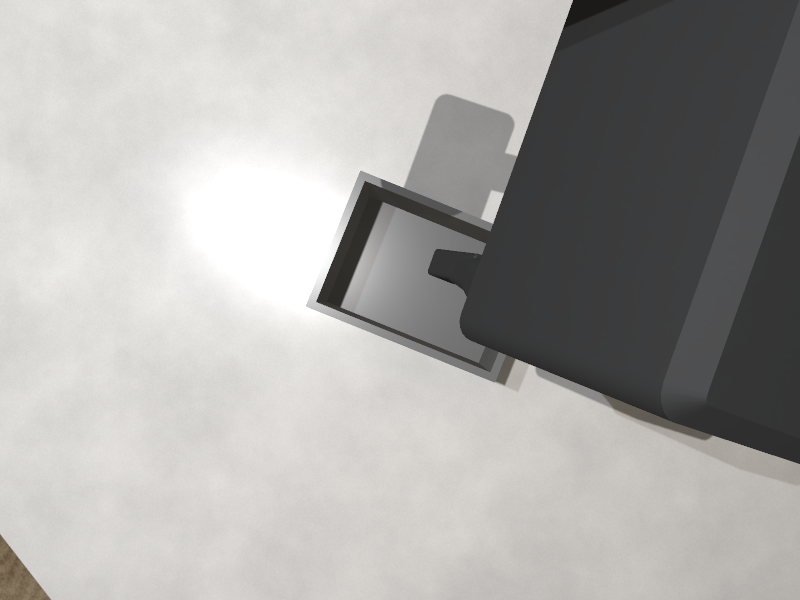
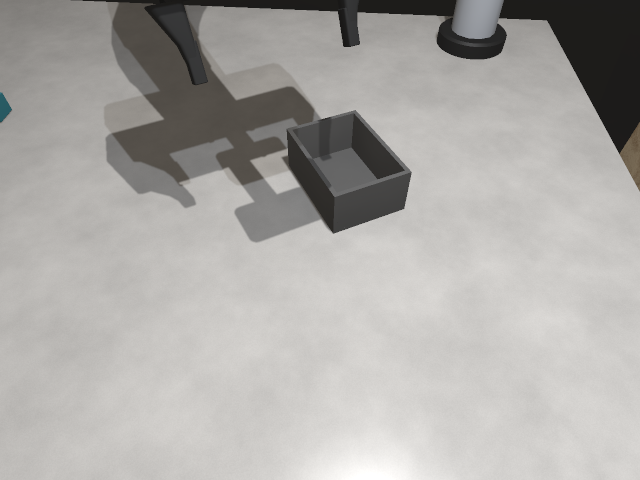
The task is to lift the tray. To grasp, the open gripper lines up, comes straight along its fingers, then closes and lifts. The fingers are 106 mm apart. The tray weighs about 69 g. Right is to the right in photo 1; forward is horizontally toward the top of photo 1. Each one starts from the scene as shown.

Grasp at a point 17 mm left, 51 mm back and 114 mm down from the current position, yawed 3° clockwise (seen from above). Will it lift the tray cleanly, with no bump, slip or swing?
Yes.

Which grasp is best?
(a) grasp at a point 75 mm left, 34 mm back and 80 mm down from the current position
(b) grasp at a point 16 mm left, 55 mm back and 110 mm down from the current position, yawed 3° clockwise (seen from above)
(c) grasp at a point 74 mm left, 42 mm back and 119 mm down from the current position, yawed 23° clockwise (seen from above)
(b)

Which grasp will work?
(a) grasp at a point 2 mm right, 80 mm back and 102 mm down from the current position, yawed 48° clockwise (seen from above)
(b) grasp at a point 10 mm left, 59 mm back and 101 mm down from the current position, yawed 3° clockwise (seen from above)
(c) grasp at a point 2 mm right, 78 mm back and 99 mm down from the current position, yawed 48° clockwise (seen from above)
(b)

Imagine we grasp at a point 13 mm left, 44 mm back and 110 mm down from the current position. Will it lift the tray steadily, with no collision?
Yes.

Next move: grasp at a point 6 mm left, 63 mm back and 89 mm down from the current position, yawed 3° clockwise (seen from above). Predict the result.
The fingers miss it, and close on air.

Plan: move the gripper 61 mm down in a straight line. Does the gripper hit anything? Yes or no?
No

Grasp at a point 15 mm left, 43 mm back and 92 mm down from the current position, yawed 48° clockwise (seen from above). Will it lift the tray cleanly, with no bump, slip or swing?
No.

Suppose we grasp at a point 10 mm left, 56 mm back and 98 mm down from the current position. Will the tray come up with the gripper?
Yes

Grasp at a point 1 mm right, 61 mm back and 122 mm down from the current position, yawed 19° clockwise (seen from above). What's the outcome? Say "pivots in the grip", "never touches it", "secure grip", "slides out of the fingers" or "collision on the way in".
secure grip
